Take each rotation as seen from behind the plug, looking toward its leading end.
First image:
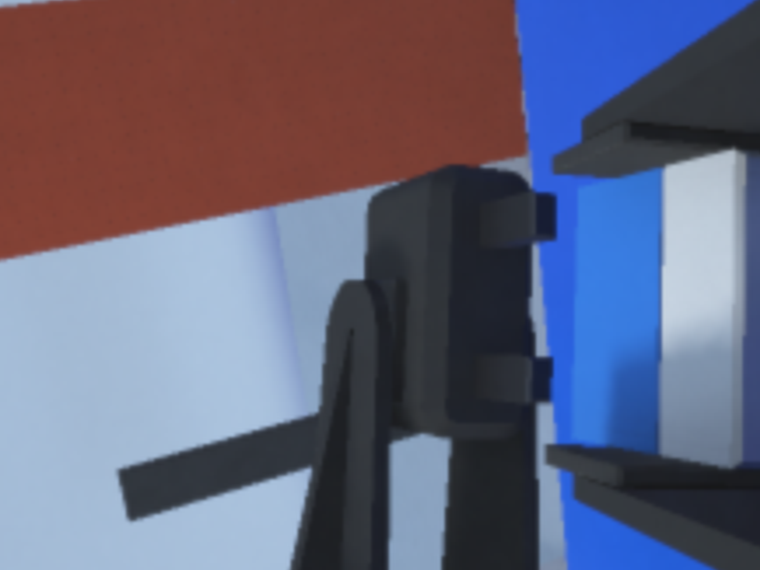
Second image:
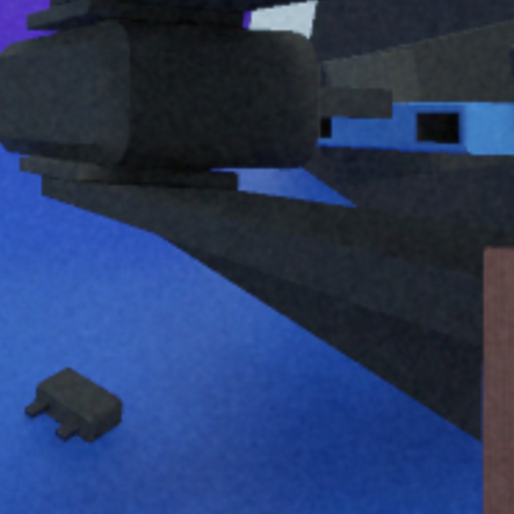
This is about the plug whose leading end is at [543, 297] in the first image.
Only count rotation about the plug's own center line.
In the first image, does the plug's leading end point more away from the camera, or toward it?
toward
